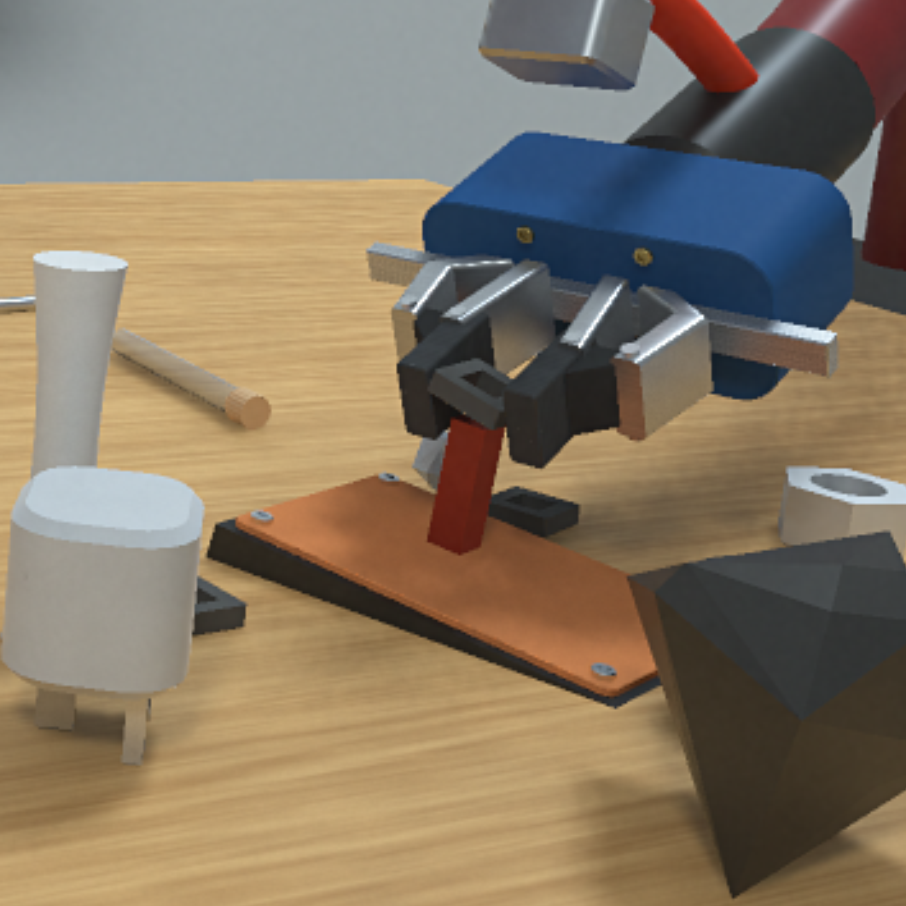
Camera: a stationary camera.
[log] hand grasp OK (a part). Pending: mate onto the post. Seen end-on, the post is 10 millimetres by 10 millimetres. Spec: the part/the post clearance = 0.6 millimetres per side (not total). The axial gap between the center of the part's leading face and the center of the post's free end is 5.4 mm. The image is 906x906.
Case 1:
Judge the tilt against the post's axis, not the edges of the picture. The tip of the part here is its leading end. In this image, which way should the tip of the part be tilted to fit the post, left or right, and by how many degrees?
Right, 10 degrees
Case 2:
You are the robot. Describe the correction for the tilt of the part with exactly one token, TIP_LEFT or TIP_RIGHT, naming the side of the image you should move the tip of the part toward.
TIP_RIGHT
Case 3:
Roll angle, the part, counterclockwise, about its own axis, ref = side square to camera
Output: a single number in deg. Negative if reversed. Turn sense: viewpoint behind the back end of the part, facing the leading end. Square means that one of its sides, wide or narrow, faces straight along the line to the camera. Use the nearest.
-25
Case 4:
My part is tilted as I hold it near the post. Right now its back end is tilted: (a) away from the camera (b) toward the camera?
b
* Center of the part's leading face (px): [480, 404]
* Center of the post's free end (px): [479, 421]
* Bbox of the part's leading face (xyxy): [425, 377, 535, 431]
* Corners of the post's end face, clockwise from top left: [451, 417], [472, 412], [506, 424], [485, 430]
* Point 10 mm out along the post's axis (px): [486, 384]
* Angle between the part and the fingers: 69°
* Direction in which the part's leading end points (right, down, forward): [-0.25, 0.87, 0.41]
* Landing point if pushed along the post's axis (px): [476, 424]
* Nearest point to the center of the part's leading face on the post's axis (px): [483, 401]
